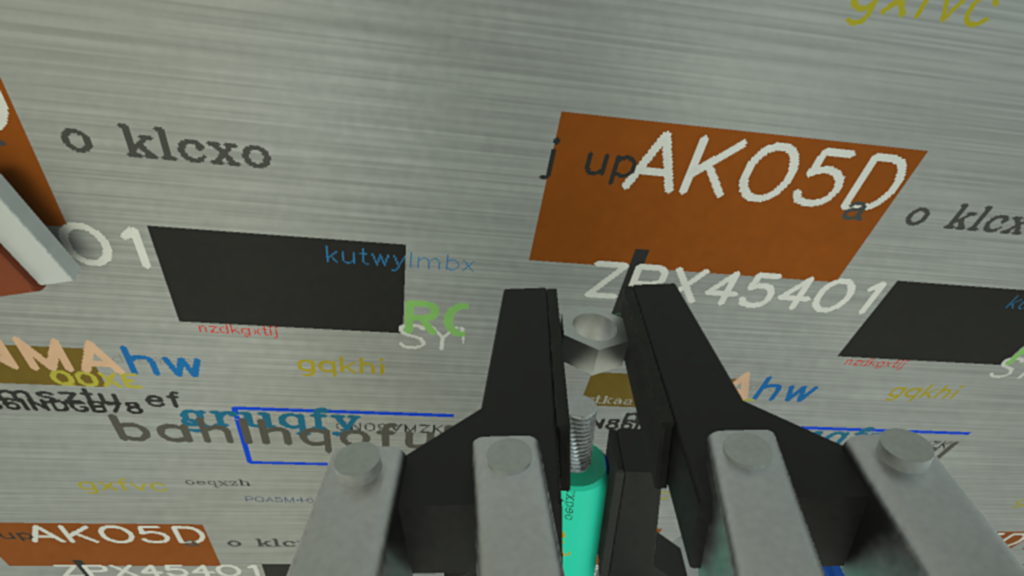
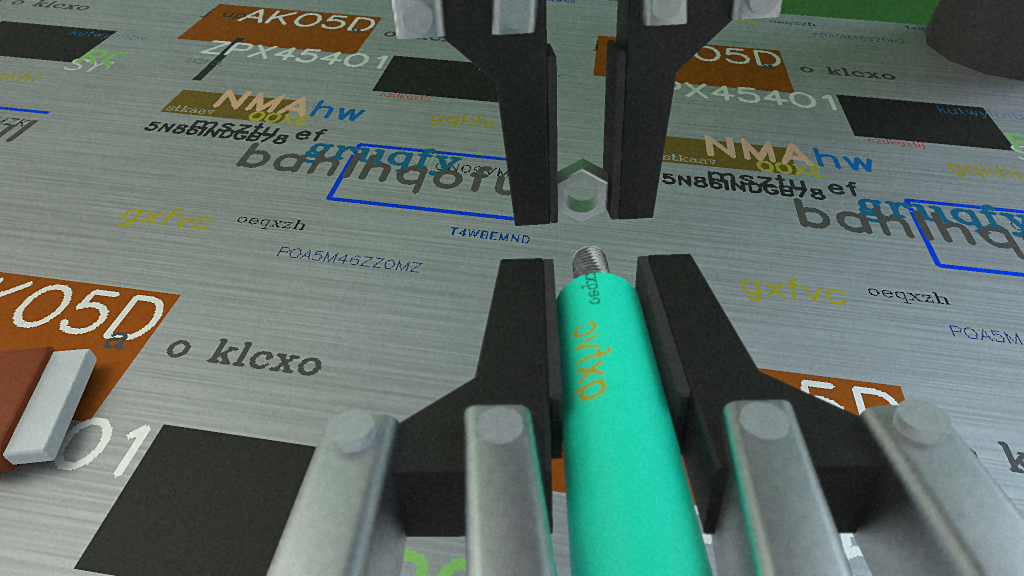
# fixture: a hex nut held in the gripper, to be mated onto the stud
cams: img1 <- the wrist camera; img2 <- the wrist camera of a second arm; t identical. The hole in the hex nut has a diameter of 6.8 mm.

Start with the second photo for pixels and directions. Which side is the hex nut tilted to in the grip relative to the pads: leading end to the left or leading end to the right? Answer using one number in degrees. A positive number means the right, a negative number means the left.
-9
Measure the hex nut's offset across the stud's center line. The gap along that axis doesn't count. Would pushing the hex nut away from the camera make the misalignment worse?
No
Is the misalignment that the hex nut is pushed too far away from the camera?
No
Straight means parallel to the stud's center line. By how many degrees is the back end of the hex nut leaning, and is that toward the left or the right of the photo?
6°, toward the right.
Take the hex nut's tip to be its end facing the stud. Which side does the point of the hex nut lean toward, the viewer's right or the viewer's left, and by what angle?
The viewer's left, 6°
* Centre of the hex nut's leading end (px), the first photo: [588, 352]
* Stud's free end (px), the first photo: [580, 405]
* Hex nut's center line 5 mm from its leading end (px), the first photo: [594, 327]
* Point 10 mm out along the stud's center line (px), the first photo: [585, 360]
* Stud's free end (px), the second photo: [589, 259]
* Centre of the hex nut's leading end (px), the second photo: [581, 196]
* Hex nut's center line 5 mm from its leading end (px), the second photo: [582, 185]
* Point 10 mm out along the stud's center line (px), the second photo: [584, 231]
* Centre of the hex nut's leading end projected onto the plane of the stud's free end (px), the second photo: [588, 235]
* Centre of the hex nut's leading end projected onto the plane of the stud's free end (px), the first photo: [581, 424]
